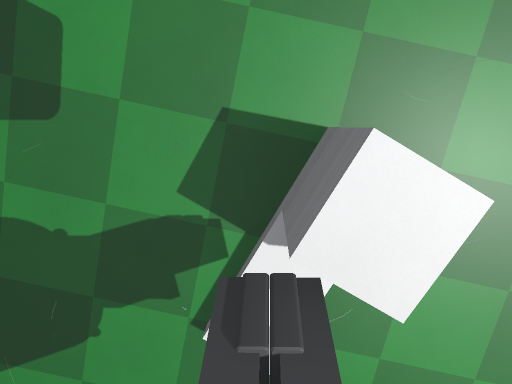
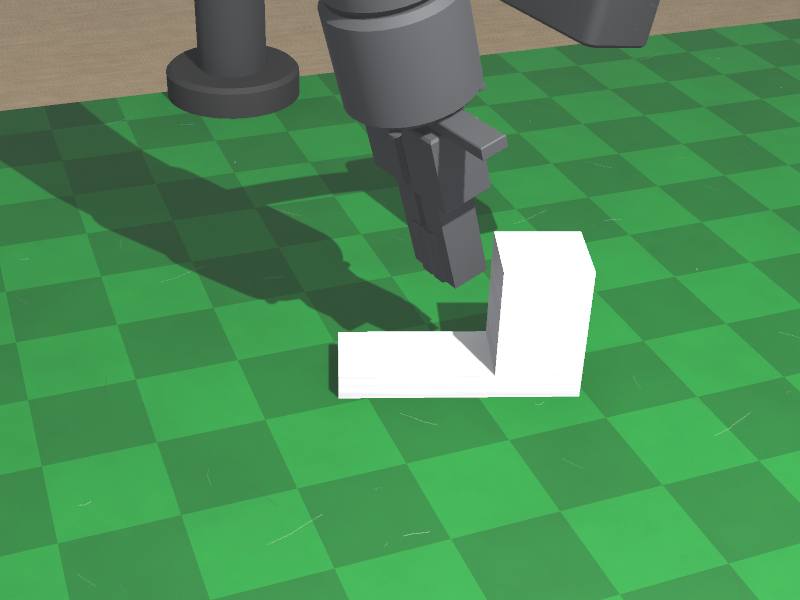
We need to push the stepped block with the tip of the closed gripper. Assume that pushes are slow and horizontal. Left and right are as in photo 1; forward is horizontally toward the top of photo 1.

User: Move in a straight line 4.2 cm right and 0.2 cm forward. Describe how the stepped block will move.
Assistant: It slides, and turns counterclockwise by about 15° (seen from above).

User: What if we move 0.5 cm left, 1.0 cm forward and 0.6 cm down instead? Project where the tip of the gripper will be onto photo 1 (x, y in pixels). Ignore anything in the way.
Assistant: [255, 259]

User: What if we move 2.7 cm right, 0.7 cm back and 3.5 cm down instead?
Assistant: [333, 274]
